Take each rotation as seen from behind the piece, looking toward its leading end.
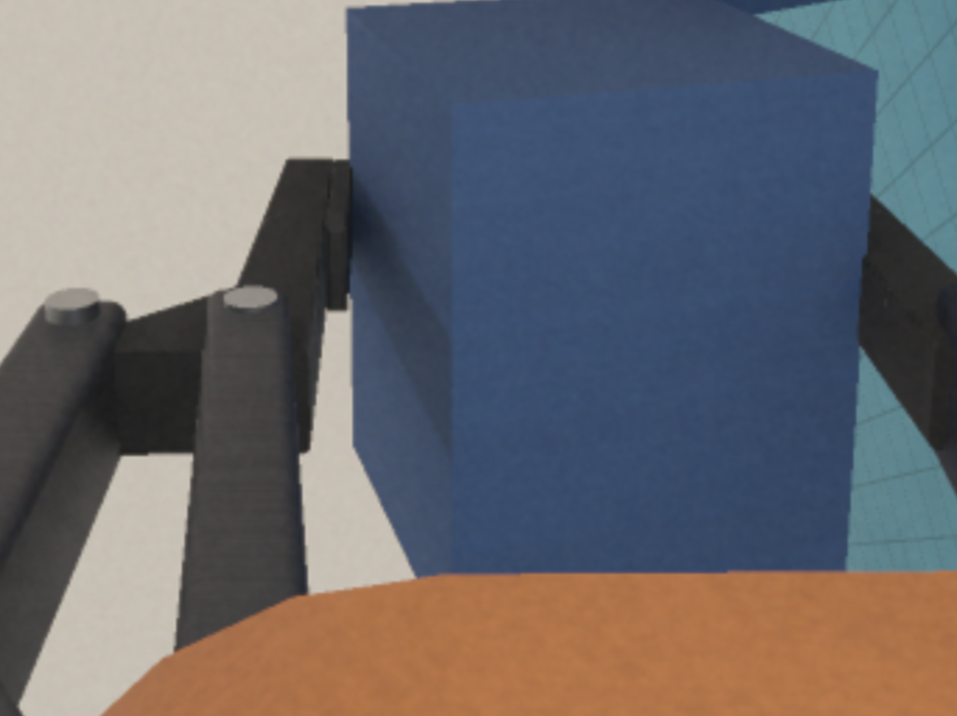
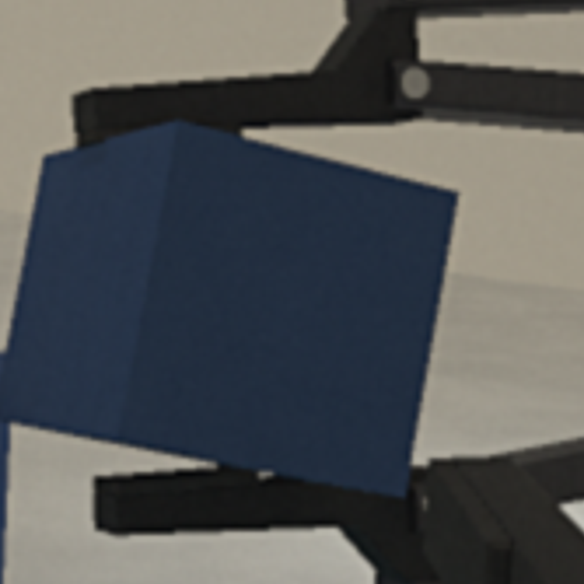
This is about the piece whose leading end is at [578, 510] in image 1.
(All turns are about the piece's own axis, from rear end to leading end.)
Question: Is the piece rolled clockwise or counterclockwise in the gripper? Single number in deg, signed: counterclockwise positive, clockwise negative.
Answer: +15
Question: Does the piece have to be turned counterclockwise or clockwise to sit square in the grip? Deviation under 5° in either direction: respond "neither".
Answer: Clockwise
